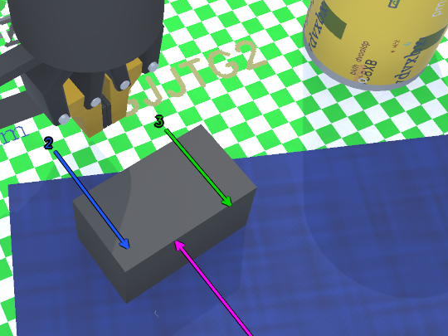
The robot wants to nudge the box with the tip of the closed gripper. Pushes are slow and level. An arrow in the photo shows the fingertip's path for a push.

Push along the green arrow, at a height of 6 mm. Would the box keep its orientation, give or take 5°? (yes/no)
no
